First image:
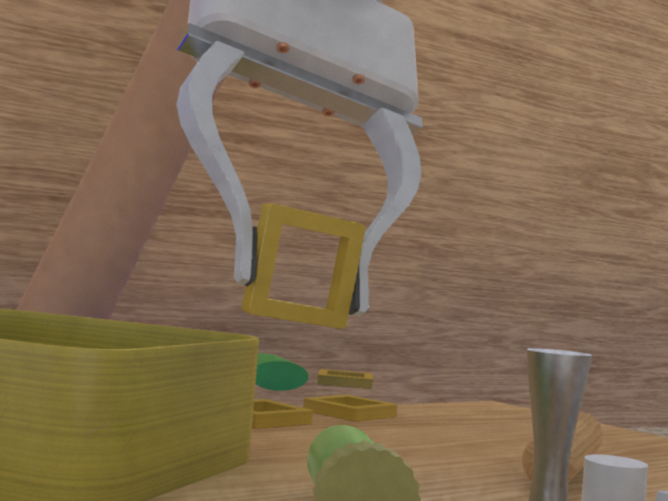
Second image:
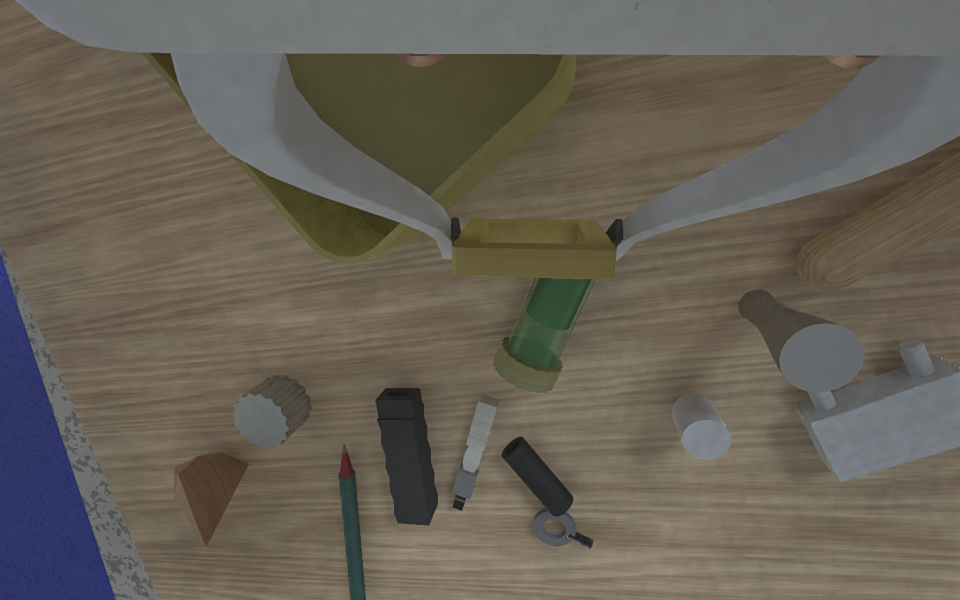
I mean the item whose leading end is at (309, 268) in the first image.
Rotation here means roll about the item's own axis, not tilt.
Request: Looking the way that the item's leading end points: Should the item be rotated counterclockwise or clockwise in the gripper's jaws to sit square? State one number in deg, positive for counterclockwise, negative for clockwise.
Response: 5
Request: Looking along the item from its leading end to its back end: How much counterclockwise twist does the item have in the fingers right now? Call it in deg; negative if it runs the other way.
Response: 5
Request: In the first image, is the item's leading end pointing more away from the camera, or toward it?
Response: toward
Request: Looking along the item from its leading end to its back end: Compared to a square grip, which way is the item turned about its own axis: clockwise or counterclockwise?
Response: counterclockwise
